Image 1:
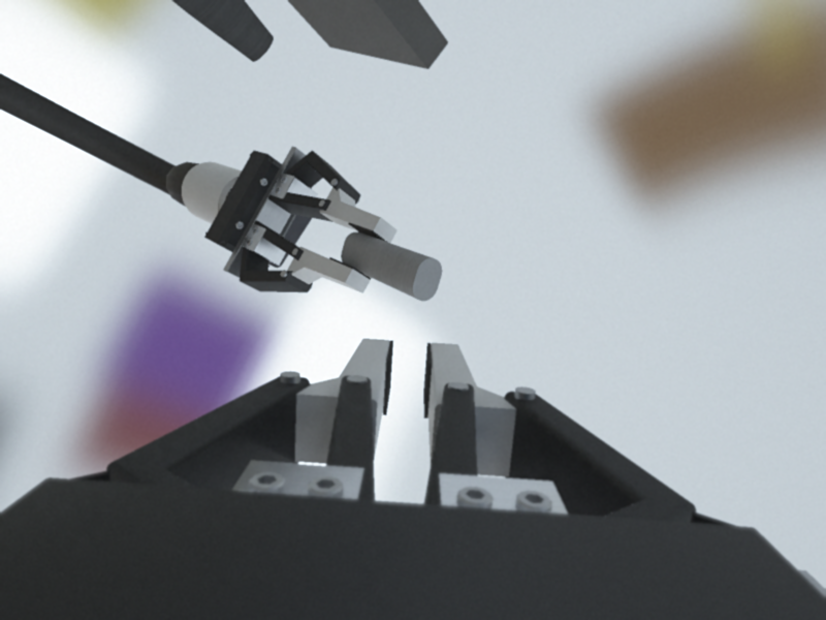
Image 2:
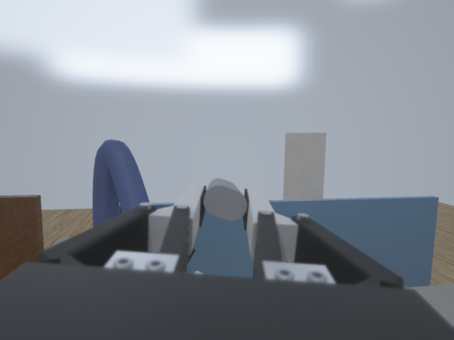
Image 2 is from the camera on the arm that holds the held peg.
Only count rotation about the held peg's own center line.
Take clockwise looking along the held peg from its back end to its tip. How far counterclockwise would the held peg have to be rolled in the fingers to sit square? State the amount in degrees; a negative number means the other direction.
16
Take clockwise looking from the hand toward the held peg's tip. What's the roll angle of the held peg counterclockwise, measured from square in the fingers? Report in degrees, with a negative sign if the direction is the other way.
-16
